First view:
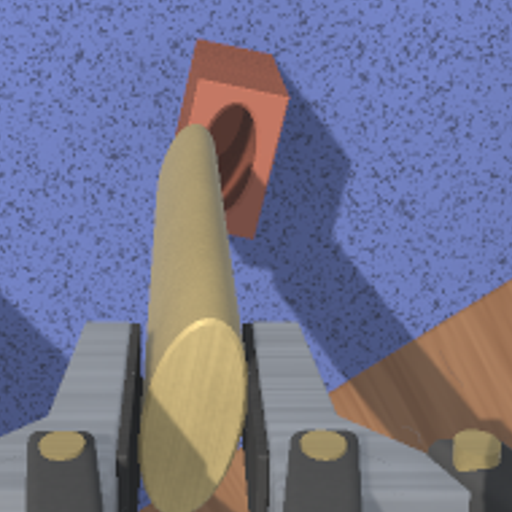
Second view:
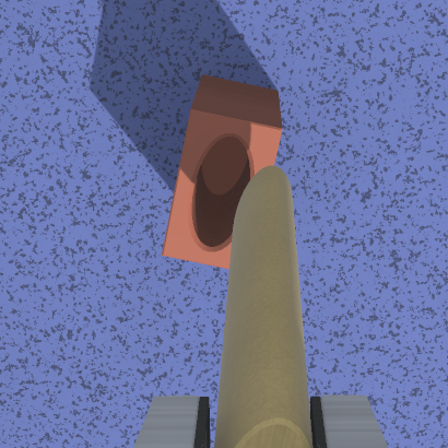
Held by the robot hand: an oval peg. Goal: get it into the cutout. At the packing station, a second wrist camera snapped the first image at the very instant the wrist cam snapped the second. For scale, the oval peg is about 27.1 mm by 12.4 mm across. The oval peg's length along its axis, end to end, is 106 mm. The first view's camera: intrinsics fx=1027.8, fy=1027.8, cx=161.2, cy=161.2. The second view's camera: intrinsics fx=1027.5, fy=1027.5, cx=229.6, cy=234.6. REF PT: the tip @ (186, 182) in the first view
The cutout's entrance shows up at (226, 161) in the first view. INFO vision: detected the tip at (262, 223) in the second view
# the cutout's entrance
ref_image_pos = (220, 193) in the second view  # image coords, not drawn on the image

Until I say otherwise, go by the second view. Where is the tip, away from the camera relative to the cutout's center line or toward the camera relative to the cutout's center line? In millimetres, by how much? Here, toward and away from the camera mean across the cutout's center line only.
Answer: away, 0.8 mm
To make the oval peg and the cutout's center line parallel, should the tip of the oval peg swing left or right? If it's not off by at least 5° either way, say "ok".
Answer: ok
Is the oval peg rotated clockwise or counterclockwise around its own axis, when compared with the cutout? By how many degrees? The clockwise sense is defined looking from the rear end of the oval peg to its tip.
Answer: counterclockwise, 1°
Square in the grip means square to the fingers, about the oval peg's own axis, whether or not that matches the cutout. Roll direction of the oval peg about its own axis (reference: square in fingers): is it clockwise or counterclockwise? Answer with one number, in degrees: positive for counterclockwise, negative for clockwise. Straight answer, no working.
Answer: -12
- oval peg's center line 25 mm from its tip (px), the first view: (187, 216)
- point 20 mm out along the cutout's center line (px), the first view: (230, 188)
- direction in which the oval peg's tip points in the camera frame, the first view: [0.02, -0.25, 0.97]
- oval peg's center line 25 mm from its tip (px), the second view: (261, 266)
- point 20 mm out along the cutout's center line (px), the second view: (217, 218)
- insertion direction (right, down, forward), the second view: [0.02, -0.30, 0.95]
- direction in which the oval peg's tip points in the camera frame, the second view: [0.03, -0.35, 0.94]
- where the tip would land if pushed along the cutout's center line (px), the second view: (261, 199)
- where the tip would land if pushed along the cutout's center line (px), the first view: (186, 156)
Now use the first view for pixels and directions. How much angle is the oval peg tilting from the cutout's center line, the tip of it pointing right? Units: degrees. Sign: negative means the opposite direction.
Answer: -1
